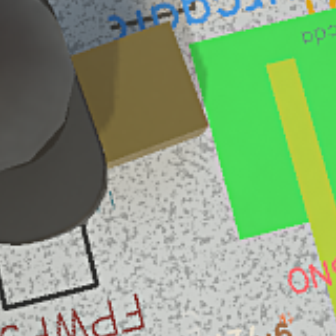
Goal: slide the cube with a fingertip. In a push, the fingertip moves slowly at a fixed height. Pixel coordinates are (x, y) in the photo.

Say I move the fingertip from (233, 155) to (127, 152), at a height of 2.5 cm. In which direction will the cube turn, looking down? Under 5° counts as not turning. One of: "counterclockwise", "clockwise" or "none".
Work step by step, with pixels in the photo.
In the photo, it goes mostly left.
The center of mass is at (135, 98).
The push's line passes below the center of mass.
Pushing left, below the center of mass, turns it clockwise.
Answer: clockwise
